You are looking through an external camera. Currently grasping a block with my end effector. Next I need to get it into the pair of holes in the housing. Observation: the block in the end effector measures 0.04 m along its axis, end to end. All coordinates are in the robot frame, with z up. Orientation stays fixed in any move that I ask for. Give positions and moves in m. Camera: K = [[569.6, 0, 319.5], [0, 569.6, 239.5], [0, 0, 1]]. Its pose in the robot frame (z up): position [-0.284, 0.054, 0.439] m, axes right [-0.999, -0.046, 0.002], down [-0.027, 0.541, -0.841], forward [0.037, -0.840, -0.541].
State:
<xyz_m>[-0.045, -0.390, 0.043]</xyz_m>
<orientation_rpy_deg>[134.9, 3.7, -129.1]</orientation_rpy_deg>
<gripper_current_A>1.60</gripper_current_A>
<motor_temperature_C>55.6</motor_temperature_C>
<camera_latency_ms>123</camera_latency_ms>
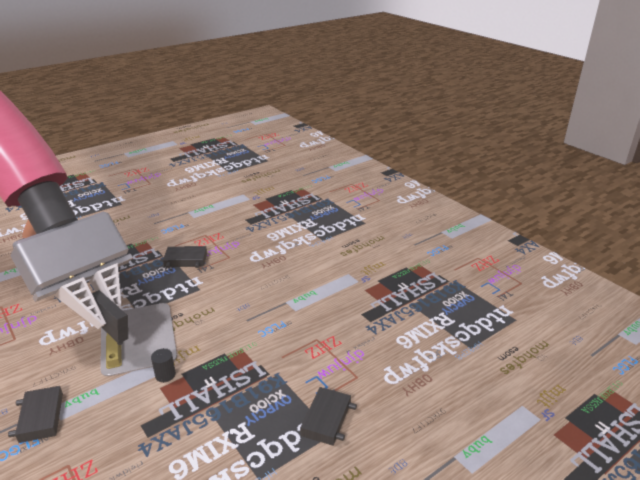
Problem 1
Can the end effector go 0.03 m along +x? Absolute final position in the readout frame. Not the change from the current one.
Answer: [-0.015, -0.390, 0.043]
